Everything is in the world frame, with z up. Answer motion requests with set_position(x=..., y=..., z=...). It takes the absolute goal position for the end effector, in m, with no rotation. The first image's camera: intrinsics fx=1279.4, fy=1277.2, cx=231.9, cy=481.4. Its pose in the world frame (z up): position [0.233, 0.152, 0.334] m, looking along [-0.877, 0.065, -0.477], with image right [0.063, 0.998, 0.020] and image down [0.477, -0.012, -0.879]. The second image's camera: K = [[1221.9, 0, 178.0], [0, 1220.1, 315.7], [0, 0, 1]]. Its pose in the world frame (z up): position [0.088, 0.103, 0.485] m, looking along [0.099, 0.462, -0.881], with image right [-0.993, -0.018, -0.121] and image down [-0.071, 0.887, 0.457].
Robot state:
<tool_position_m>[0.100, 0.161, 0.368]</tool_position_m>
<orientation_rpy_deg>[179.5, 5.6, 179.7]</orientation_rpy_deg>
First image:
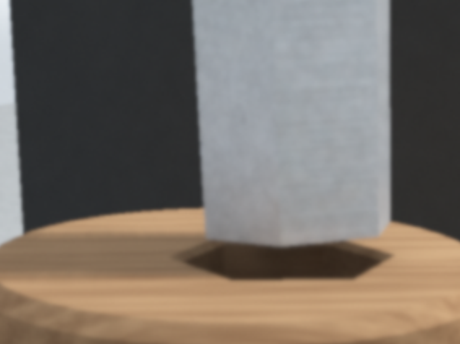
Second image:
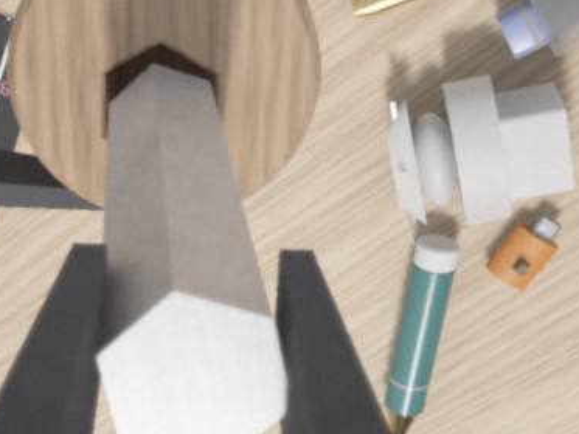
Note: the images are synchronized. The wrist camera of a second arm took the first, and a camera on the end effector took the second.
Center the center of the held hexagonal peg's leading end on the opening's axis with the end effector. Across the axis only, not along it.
set_position(x=0.101, y=0.159, z=0.368)
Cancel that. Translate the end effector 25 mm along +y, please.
set_position(x=0.100, y=0.186, z=0.368)
